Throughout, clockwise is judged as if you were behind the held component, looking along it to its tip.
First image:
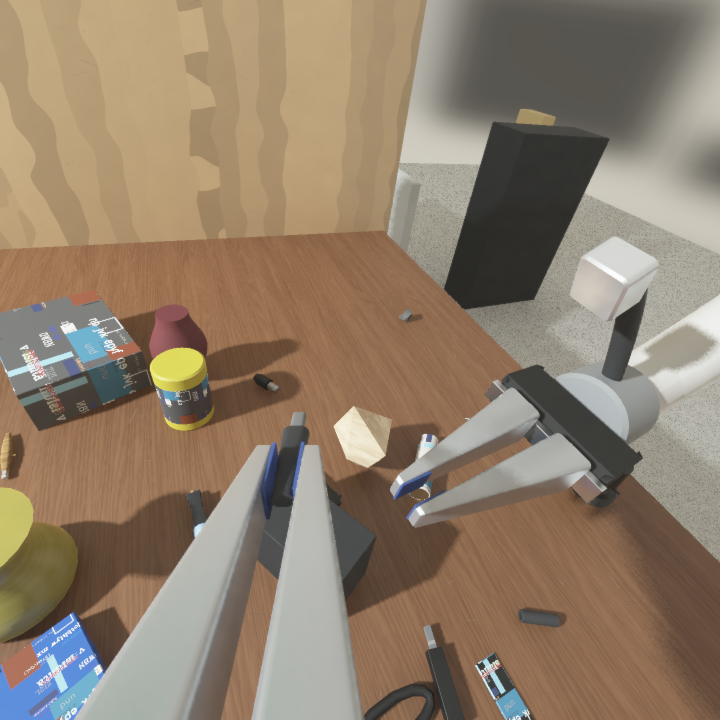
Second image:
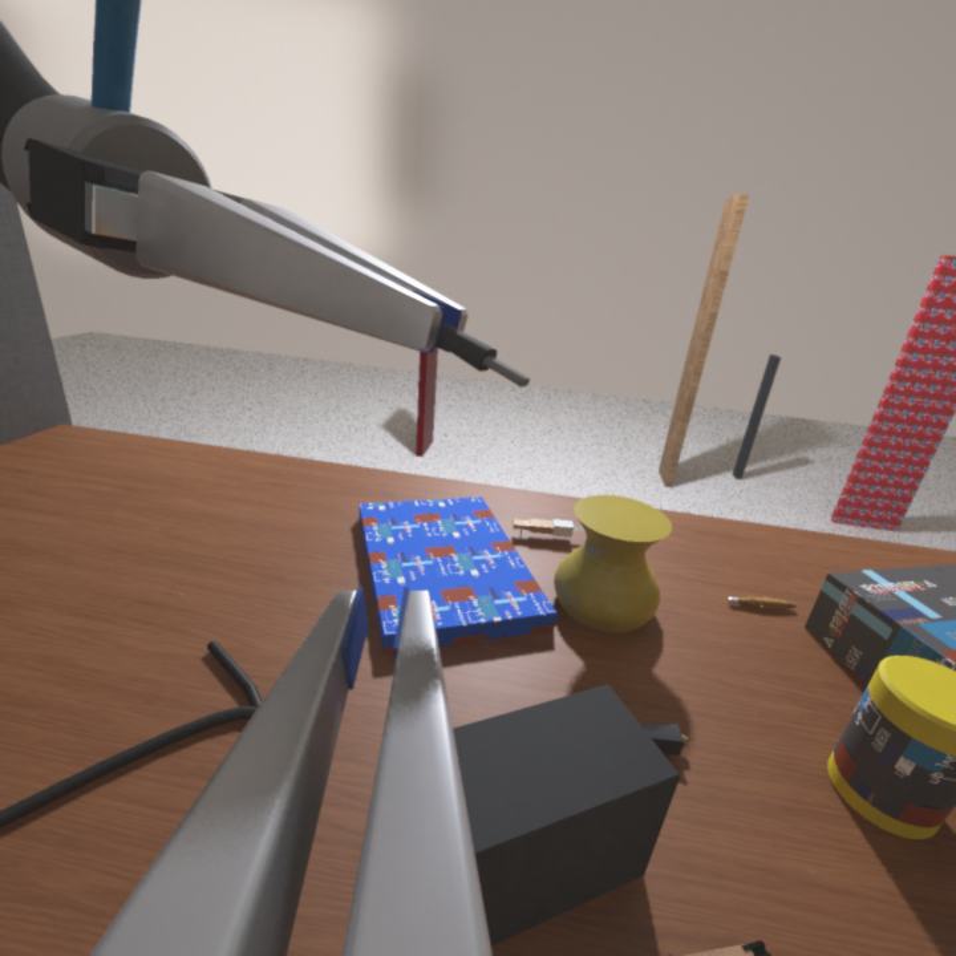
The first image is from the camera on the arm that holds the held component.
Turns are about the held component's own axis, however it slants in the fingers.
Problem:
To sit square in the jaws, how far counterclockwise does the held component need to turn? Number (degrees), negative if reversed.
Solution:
-1
